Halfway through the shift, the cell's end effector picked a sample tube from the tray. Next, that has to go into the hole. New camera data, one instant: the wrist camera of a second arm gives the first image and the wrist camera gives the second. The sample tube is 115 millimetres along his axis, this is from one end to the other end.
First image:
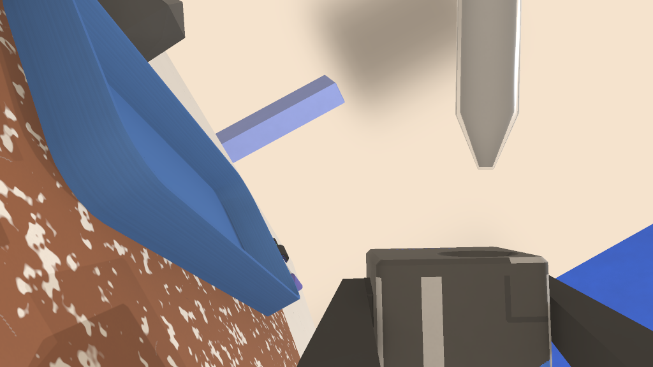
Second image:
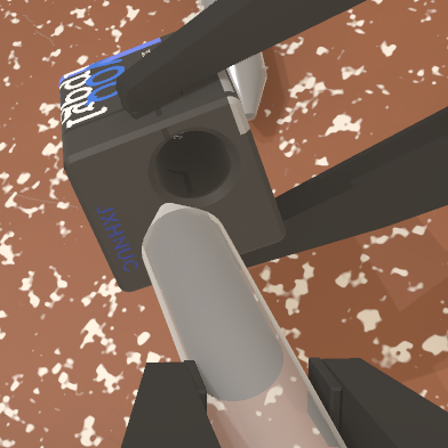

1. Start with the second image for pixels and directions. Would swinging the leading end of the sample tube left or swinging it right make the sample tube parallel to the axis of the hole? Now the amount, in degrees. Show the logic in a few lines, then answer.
Leading end at (168, 211)
50 mm back along its center line: (220, 324)
If it were straight, that would be at (197, 338)
The difference has a component of 26.1 px right
At about 5.07 px/mm, that's 26.1 / 5.07 = 5.1 mm
Its tail end leans asin(5.1 / 50) = 6° that way, so its leading end points left
=> right, 6°
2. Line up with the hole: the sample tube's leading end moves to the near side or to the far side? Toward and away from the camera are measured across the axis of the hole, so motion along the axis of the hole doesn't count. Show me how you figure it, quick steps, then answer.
The second image: leading end at (168, 211), hole at (194, 168)
The first image: leading end at (485, 169), hole at (477, 253)
Let g be the gap along the axis, d the offset away from the second image's camera, and s the offset to the right in the second image
s ≈ -9.1 mm
In the second image it looks 8.3 mm out along the axis: 0.49 g + 0.87 d + 0.03 s = 8.3
In the first image it looks 27.1 mm out along the axis: 1.0 g - 0.01 d - 0.07 s = 27.1
Solving: g = 26.4 mm, d = -5.0 mm
=> far side
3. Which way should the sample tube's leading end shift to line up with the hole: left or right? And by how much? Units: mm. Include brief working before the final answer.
Leading end at (168, 211), hole at (194, 168)
Gap along the axis ≈ 26.4 mm
Pushed straight in, it lands at (156, 161)
Its miss has a component of 34.3 px left
Scale that way ≈ 3.79 px/mm
Offset = 34.3 / 3.79 = 9.1 mm
=> right, 9.1 mm
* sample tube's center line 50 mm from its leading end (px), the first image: (488, 12)
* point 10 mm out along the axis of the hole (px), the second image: (199, 186)
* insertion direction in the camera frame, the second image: [0.00, -0.50, 0.87]
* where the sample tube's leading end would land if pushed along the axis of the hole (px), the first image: (488, 251)
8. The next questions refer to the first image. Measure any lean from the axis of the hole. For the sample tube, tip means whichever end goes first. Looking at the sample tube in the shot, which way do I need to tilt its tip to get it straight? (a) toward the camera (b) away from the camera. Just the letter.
a
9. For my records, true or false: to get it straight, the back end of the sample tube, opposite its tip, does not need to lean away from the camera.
False
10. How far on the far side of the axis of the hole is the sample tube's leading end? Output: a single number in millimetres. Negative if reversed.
9.7
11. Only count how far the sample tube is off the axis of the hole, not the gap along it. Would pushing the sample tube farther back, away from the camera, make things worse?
Yes
